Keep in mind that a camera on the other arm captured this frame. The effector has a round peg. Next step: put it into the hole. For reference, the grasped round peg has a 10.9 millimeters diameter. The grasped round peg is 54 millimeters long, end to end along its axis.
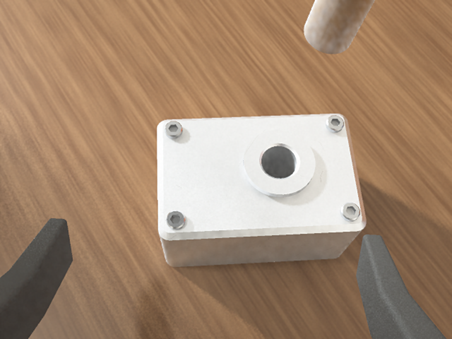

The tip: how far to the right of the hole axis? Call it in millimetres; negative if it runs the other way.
2.2
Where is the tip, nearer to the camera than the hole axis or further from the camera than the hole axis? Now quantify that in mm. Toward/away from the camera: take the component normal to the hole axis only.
Further, 3.7 mm
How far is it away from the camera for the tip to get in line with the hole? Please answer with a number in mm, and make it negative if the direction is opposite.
-3.7
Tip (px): [327, 34]
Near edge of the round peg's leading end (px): [322, 52]
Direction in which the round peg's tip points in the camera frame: [-0.14, 0.42, 0.89]
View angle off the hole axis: 27 degrees
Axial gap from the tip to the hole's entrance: 58.4 mm
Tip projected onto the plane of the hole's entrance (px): [289, 153]
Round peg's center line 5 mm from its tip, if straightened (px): [332, 18]
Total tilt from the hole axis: 6 degrees
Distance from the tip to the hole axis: 4.3 mm
